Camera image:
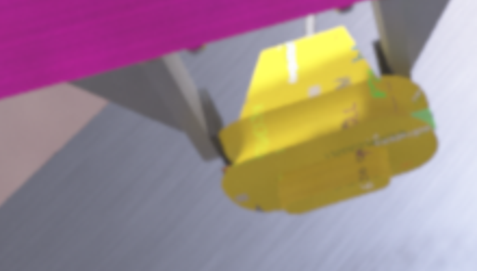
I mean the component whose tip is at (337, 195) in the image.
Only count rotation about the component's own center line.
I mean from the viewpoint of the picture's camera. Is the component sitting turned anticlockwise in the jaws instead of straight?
Yes
